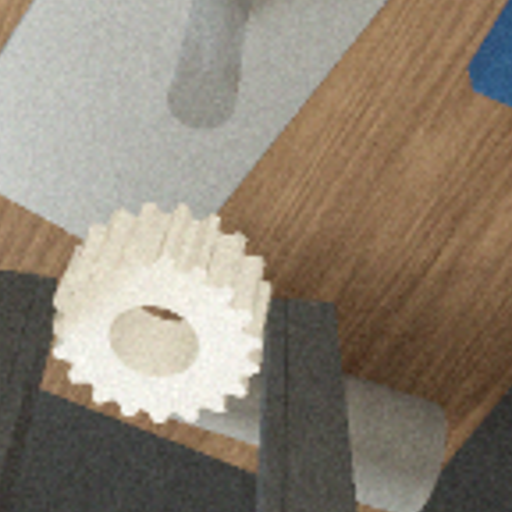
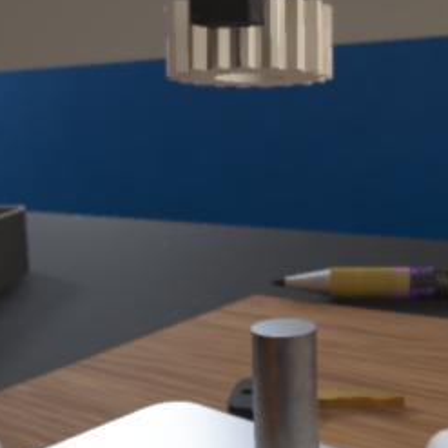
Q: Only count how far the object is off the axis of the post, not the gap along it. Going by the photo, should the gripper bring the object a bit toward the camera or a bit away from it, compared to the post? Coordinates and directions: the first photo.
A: A bit toward the camera, 5 mm.

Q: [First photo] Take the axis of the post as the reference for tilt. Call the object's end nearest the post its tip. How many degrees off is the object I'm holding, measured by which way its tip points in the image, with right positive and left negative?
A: 4°
